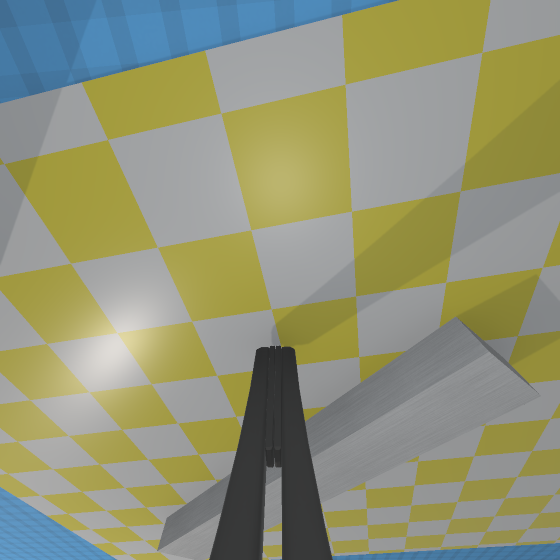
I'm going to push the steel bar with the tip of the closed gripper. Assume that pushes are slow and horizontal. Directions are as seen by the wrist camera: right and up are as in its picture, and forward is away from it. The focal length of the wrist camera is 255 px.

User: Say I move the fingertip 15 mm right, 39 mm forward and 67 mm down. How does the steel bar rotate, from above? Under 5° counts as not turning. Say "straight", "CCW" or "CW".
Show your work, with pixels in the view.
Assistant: The push goes from [275, 354] to [307, 463].
In the view, it goes mostly down.
The center of mass is at [287, 478]. Projected to the push's height, it's at [287, 469].
The push's line passes right of the center of mass.
Pushing down, right of the center of mass, turns it clockwise.
Answer: CW
